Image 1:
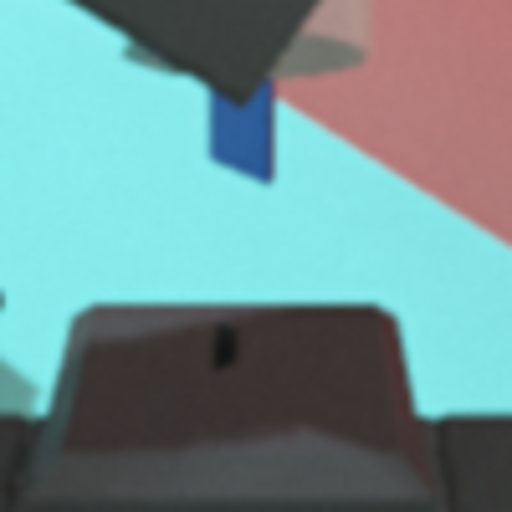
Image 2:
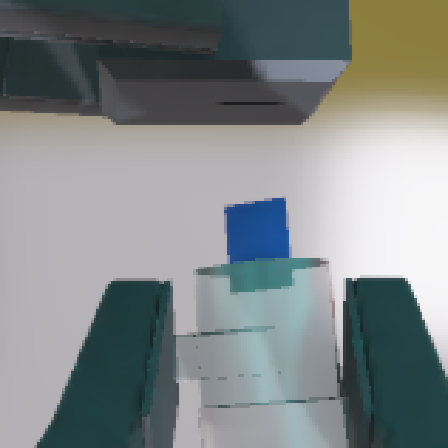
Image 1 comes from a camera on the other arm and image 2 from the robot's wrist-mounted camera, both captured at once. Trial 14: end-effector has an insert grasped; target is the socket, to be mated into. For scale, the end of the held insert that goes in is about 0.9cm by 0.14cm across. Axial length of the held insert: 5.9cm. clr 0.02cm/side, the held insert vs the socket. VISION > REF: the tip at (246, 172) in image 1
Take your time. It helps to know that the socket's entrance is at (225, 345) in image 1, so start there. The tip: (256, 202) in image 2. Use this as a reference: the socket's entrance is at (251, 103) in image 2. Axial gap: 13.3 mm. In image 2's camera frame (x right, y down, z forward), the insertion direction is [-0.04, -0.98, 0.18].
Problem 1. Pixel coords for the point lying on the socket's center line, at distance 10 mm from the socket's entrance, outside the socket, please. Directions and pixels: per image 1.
(225, 218)
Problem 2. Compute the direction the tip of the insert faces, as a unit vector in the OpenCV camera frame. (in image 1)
[0.01, 0.96, 0.28]
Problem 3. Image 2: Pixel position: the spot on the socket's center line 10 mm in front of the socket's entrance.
(253, 176)
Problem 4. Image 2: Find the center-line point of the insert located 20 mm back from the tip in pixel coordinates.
(268, 352)
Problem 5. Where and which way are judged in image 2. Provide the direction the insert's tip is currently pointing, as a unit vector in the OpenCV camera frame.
[-0.08, -0.98, 0.18]
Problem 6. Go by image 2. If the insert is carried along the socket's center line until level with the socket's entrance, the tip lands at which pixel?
(253, 106)
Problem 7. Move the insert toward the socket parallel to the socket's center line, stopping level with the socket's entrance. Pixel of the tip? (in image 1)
(246, 343)
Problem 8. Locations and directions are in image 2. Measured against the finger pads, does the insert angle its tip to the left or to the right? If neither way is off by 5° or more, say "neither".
neither
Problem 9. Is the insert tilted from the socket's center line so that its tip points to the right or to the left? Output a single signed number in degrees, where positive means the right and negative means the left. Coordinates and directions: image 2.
-2
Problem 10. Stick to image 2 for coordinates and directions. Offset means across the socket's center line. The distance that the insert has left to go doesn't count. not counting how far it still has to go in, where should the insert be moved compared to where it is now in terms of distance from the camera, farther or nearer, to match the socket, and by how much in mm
nearer, 1.6 mm
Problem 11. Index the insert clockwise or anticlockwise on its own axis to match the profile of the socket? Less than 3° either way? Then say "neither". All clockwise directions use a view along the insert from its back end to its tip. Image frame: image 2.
Clockwise
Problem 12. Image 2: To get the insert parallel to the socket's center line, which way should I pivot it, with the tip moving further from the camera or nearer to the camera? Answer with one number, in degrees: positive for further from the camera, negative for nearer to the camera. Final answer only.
0
